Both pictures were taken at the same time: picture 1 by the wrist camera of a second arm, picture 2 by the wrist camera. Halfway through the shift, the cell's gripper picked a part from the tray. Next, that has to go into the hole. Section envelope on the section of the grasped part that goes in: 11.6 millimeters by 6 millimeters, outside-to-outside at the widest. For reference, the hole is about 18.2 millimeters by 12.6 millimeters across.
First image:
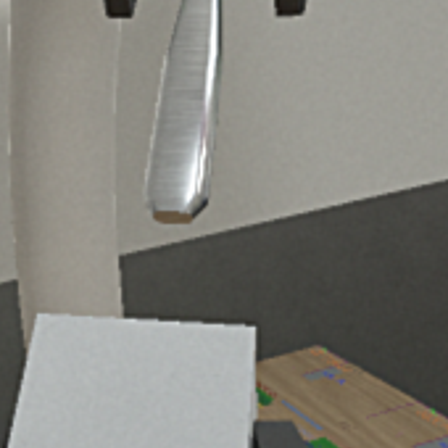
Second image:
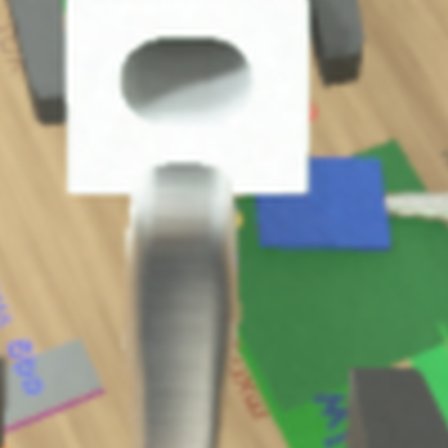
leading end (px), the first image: [172, 217]
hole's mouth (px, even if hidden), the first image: [151, 356]
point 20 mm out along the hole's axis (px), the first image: [165, 250]
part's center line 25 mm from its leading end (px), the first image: [187, 111]
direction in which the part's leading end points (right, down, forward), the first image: [-0.13, 0.76, -0.64]
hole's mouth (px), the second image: [186, 81]
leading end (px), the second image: [183, 176]
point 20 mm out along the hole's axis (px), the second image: [184, 131]
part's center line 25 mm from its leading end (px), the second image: [180, 262]
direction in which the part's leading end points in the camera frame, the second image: [0.01, -0.21, 0.98]
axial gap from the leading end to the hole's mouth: 28.8 mm
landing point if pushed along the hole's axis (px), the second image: [185, 99]
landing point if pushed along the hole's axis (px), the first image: [153, 365]

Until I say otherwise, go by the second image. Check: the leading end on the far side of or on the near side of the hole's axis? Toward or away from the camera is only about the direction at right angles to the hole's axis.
far side

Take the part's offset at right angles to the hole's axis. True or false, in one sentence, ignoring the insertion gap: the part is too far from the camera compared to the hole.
True, it is too far from the camera.

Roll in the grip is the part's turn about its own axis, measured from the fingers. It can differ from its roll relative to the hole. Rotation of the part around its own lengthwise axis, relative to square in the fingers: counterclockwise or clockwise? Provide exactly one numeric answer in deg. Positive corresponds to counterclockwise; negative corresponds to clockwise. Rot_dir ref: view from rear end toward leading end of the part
2

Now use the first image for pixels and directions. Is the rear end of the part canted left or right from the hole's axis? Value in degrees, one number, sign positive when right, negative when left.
0
